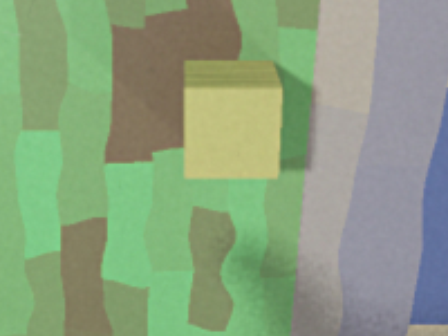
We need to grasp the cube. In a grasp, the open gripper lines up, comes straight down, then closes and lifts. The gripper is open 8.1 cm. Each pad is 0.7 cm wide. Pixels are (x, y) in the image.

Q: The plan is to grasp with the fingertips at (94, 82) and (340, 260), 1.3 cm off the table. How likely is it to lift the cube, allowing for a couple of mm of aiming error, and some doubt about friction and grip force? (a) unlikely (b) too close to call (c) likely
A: a
